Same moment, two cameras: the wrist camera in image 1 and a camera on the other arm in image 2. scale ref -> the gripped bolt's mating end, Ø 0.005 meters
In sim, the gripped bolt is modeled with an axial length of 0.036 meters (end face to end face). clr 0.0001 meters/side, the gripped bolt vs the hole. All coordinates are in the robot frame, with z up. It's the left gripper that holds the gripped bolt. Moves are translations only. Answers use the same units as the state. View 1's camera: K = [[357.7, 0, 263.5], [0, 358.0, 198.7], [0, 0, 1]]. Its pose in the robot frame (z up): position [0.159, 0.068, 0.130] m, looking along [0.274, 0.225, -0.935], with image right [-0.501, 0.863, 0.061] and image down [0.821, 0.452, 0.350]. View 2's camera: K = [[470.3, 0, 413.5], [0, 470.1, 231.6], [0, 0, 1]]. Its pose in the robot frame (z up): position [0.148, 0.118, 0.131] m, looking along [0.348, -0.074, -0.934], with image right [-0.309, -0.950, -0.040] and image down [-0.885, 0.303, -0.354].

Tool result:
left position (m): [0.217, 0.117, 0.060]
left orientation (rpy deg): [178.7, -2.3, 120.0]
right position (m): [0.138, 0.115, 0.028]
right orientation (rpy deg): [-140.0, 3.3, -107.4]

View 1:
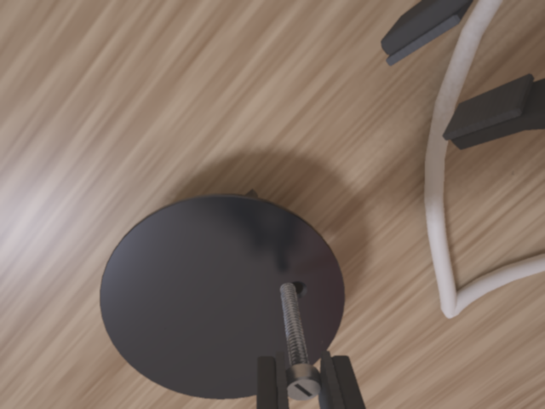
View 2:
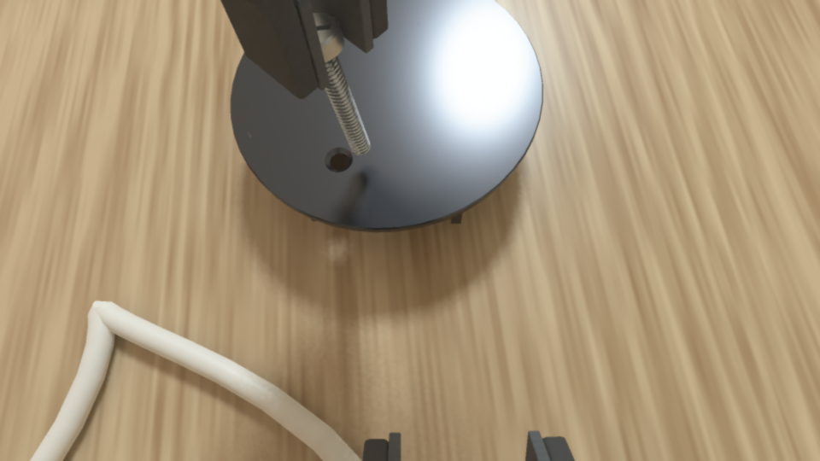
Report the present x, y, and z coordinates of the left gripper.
[0.217, 0.117, 0.060]
